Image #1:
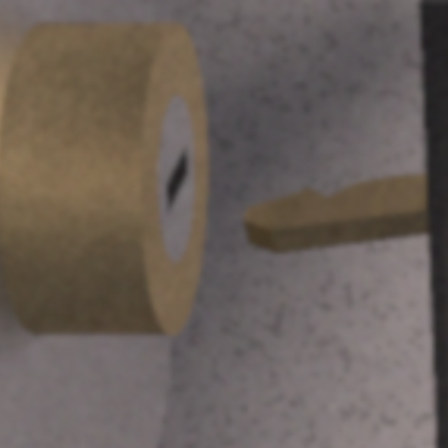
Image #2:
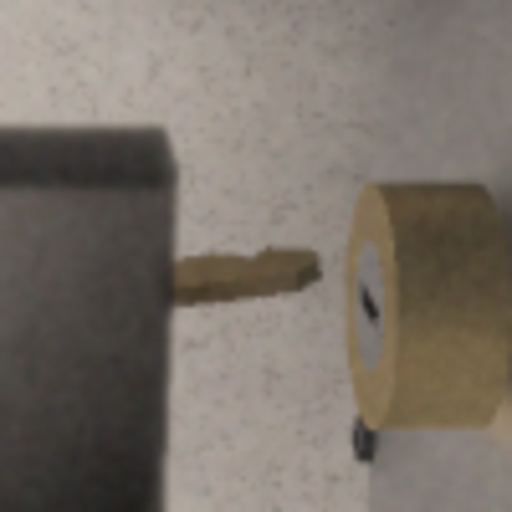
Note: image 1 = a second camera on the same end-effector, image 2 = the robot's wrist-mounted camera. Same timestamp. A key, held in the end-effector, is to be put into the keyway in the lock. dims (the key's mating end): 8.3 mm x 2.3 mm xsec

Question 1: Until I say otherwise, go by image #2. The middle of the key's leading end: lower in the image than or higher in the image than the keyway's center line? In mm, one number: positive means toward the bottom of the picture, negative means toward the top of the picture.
-4.5

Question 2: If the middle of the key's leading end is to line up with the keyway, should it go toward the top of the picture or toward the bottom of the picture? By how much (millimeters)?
4.5 mm down

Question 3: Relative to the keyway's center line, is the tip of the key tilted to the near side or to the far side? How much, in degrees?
3.4° to the near side

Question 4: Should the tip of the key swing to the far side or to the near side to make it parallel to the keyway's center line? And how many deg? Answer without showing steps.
3.4° to the far side

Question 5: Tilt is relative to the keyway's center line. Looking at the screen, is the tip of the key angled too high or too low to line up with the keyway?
Too high

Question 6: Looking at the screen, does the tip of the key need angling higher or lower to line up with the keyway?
Lower

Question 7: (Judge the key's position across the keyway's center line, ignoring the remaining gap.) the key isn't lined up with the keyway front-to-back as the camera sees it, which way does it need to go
back, away from the camera

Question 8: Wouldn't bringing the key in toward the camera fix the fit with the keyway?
No

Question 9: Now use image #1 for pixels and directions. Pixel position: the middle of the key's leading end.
[247, 225]

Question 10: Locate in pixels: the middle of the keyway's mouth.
[176, 178]

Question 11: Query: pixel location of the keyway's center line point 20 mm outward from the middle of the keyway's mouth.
[410, 178]

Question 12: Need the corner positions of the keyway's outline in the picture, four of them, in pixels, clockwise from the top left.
[185, 144], [187, 172], [167, 214], [165, 184]

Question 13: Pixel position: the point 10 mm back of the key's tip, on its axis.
[361, 210]

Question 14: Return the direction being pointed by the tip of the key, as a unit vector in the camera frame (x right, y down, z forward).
[-0.99, 0.13, 0.05]

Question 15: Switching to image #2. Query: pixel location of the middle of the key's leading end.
[319, 264]

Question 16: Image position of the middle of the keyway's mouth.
[369, 305]

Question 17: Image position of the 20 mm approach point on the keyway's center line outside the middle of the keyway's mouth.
[184, 305]

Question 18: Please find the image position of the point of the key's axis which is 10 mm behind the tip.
[226, 275]

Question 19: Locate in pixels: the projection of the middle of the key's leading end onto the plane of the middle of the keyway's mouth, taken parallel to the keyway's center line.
[371, 264]

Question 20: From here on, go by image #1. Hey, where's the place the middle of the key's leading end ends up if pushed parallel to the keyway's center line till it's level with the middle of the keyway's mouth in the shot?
[182, 225]

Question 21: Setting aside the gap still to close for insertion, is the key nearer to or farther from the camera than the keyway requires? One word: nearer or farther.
farther

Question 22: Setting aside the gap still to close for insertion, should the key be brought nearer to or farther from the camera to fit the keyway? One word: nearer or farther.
nearer
